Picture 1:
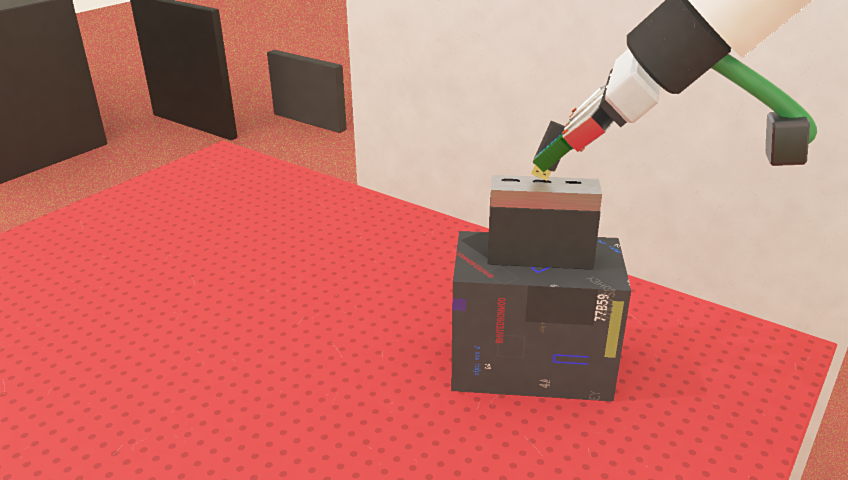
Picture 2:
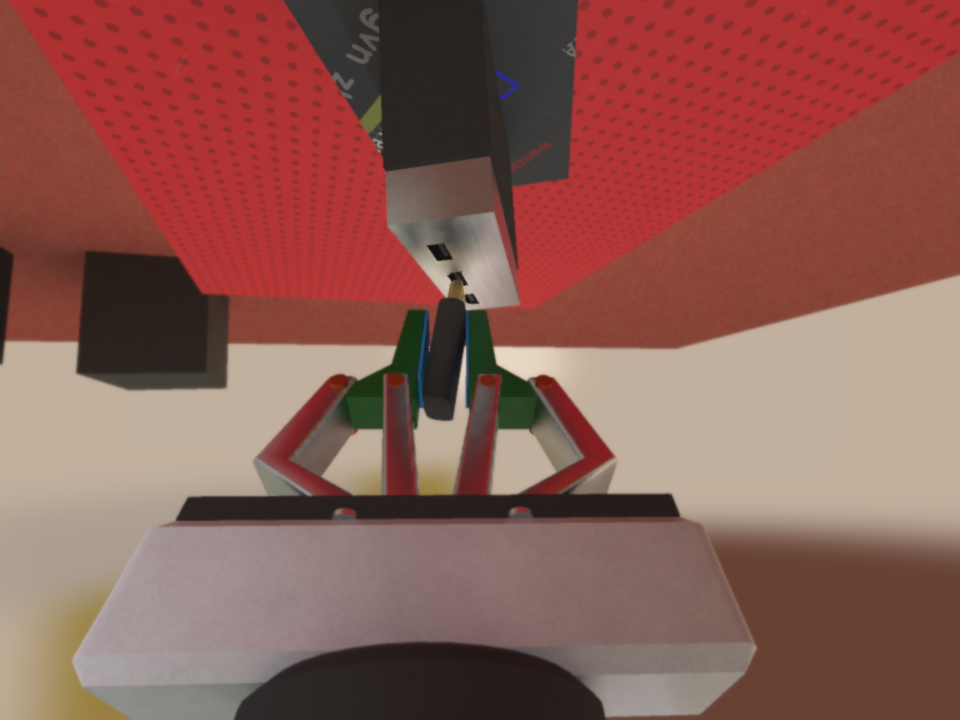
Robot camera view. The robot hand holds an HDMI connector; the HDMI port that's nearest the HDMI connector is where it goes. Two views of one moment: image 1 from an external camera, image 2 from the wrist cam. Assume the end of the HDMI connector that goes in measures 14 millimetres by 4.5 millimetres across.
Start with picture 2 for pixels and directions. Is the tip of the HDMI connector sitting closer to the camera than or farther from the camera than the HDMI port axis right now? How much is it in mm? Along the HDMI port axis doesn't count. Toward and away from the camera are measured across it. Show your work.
Picture 2: tip at x=457, y=291, HDMI port at x=457, y=279
Picture 1: tip at x=538, y=176, HDMI port at x=541, y=181
Let g be the gap along the axis, d the offset away from picture 2's camera, and s the offset to the right in picture 2
s ≈ -0.1 mm
In picture 2 it looks 4.2 mm out along the axis: 0.94 g + 0.33 d = 4.2
In picture 1 it looks -2.7 mm across the axis (right is positive): -0.99 d - 0.12 s = -2.7
Solving: g = 3.5 mm, d = 2.7 mm
Answer: farther, 2.7 mm

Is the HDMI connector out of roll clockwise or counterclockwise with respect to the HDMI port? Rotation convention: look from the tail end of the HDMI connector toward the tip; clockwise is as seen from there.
clockwise

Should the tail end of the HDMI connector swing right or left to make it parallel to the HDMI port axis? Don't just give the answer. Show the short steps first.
Tip at x=457, y=291
30 mm back along its center line: x=444, y=367
If it were straight, that would be at x=462, y=376
The difference has a component of 17.0 px left
At about 3.04 px/mm, that's 17.0 / 3.04 = 5.6 mm
Its tail end leans asin(5.6 / 30) = 11° that way, so its tip points right
Answer: right

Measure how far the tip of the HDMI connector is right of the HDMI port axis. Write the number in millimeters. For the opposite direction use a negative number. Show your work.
Tip at x=457, y=291, HDMI port at x=457, y=279
Gap along the axis ≈ 3.5 mm
Pushed straight in, it lands at x=457, y=282
Its miss has a component of 0.4 px left
Scale that way ≈ 2.88 px/mm
Offset = 0.4 / 2.88 = 0.1 mm
Answer: -0.1

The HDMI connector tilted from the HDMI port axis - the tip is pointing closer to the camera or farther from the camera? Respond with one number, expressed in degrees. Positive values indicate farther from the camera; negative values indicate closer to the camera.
18
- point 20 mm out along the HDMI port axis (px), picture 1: x=543, y=158
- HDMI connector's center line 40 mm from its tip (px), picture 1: x=559, y=131
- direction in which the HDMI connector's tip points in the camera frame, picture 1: [-0.34, 0.85, 0.39]
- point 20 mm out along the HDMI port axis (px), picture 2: x=460, y=336
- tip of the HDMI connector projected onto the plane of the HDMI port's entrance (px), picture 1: x=538, y=180
